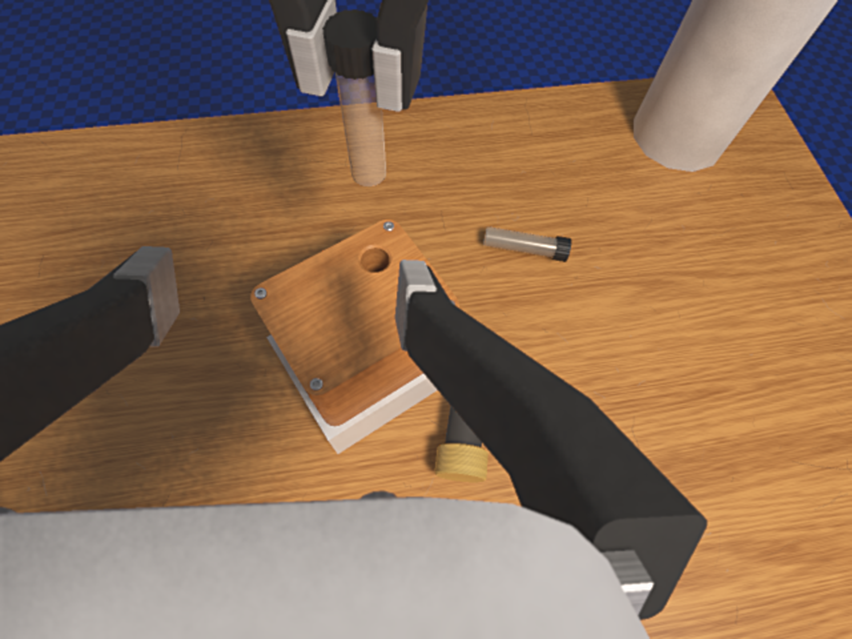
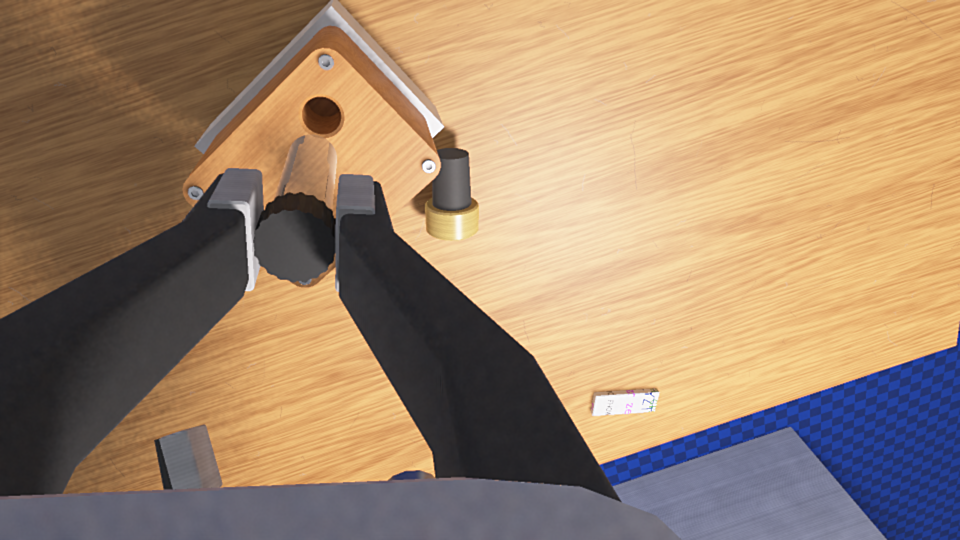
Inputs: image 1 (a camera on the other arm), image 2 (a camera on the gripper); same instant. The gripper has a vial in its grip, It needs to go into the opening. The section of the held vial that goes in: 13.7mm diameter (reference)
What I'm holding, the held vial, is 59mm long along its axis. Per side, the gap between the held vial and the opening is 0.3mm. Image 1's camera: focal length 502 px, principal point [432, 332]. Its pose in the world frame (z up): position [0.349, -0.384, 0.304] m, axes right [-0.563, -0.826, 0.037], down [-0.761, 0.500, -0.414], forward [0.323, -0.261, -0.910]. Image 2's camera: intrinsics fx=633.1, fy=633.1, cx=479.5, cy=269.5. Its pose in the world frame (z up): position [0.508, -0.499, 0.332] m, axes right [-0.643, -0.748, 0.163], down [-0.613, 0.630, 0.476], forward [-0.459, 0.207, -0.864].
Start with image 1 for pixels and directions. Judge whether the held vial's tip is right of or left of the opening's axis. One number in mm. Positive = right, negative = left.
1.7
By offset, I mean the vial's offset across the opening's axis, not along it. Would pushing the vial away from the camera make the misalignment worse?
Yes
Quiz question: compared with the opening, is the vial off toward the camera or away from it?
Away from it
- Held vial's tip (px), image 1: [369, 174]
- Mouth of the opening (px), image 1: [375, 258]
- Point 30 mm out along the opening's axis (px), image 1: [370, 221]
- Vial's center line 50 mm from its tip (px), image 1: [356, 58]
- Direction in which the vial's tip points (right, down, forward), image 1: [-0.04, 0.41, 0.91]
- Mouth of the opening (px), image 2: [321, 116]
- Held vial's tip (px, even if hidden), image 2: [313, 156]
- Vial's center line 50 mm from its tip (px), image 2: [298, 228]
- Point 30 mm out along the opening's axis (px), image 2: [316, 140]
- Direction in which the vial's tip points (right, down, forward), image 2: [-0.16, -0.48, 0.86]
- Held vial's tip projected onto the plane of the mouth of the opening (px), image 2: [322, 107]
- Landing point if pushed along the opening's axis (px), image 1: [377, 253]
